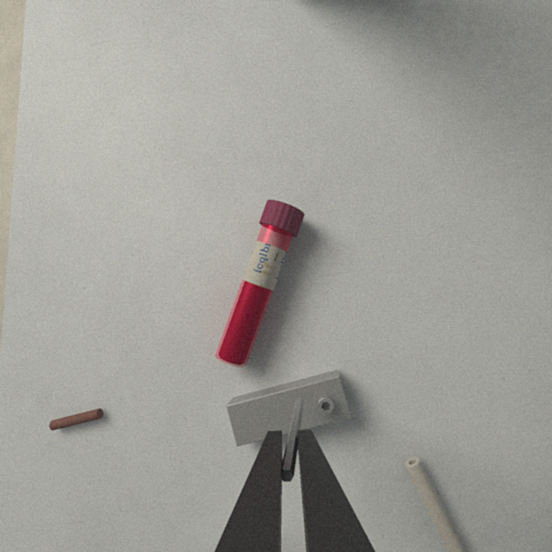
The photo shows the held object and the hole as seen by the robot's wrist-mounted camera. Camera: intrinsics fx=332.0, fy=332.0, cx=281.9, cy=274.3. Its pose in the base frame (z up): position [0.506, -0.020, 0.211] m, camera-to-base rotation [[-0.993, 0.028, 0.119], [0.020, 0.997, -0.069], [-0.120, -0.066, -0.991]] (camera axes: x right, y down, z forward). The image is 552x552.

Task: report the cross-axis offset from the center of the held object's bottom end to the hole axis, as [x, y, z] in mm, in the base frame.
[-13.6, 5.5, 0.0]
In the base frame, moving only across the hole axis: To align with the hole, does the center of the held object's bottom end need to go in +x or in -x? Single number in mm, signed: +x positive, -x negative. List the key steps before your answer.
Move right ≈ 14.1 mm, along [-0.99, 0.12, 0.00]
Move away from the camera ≈ 3.9 mm, along [0.12, 0.99, 0.00]
x: 14.1 × -0.99 + 3.9 × 0.12 = -13.5 mm
So: -13.5
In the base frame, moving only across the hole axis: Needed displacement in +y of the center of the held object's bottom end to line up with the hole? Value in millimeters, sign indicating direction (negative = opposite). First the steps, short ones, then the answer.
Move right ≈ 14.1 mm, along [-0.99, 0.12, 0.00]
Move away from the camera ≈ 3.9 mm, along [0.12, 0.99, 0.00]
y: 14.1 × 0.12 + 3.9 × 0.99 = 5.6 mm
So: +5.6
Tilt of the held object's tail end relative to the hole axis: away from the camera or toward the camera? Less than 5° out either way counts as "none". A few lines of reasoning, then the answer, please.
Tip at [299, 400]
50 mm back along its center line: [292, 443]
If it were straight, that would be at [290, 441]
The difference has a component of 0.9 px away from the camera
At about 2.72 px/mm, that's 0.9 / 2.72 = 0.3 mm
Its tail end leans asin(0.3 / 50) = 0° that way
So: none
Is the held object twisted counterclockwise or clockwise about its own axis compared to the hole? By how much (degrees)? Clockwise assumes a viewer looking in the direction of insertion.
Unclear from this view: somewhere between 27° clockwise and 1° counterclockwise. I'd look again from closer, or from another side.
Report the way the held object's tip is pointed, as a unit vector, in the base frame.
[0.01, -0.01, -1.00]
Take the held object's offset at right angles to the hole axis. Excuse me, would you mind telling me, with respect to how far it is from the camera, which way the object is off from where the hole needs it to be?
Too near the camera
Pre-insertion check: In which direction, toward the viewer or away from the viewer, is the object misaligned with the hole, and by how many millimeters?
Toward the viewer, 3.9 mm
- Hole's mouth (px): [325, 406]
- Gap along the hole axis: 9.6 mm
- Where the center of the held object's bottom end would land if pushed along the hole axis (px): [300, 395]
